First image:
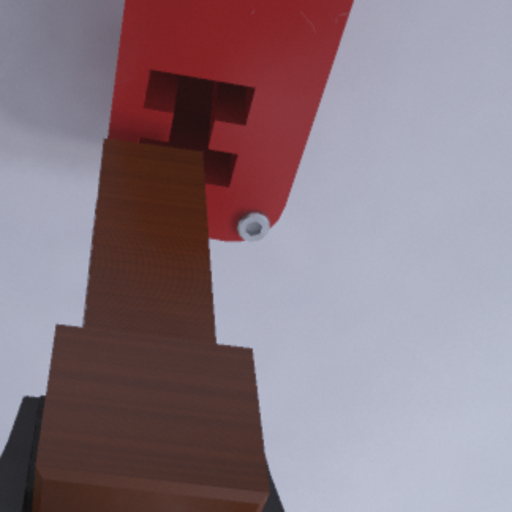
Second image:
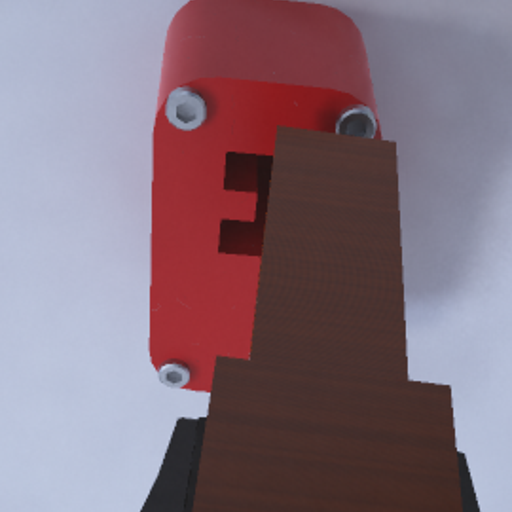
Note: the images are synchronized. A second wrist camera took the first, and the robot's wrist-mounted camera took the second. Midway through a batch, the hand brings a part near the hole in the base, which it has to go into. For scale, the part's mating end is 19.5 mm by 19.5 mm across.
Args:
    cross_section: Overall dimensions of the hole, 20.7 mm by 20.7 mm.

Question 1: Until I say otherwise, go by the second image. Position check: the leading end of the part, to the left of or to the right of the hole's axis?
Right
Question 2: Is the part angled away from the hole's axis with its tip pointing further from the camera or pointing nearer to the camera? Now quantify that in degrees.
1° further
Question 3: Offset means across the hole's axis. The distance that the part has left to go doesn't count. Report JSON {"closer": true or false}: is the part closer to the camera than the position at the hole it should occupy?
{"closer": true}
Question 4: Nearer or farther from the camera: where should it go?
farther
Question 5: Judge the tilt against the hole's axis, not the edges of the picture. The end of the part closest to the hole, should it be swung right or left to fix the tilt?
It should be swung left.
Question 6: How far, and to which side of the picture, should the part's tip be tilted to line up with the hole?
4° to the left
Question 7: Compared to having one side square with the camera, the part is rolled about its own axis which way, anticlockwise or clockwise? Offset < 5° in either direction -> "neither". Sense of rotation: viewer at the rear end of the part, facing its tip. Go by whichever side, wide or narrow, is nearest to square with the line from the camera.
Clockwise
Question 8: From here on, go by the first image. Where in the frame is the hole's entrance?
(191, 131)
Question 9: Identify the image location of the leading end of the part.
(145, 189)
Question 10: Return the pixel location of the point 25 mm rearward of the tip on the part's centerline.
(143, 259)
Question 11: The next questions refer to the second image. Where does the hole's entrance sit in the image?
(278, 209)
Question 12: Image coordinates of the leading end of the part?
(327, 185)
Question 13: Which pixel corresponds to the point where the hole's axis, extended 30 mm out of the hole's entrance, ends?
(282, 311)
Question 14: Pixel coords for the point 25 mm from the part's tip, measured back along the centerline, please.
(323, 272)
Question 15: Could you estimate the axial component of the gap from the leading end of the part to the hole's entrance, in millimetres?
7
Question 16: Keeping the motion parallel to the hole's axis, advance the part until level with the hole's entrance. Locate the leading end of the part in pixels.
(325, 163)
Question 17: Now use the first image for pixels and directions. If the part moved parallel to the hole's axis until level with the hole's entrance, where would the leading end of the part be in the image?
(148, 171)
